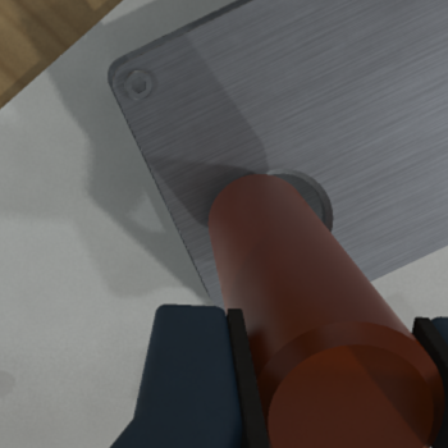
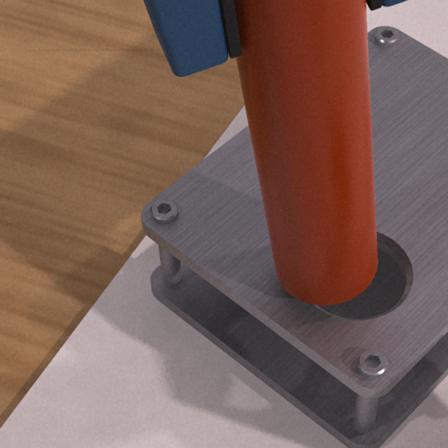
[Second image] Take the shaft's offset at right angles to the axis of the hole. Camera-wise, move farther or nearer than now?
Farther
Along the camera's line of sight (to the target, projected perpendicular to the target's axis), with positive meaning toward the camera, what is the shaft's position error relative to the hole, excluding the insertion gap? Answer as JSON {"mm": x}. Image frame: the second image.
{"mm": 1.6}
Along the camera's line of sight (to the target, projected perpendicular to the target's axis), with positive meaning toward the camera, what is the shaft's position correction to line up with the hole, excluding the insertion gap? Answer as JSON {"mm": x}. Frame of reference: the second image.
{"mm": -1.6}
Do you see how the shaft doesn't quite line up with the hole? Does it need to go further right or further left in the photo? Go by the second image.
It needs to go further right.
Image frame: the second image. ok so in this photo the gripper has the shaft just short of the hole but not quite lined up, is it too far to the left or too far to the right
too far to the left
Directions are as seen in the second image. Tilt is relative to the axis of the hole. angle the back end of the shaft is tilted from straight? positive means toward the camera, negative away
+4°
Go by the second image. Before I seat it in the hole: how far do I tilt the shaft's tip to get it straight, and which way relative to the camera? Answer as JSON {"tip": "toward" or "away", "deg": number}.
{"tip": "toward", "deg": 4}
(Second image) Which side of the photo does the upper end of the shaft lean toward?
The left.
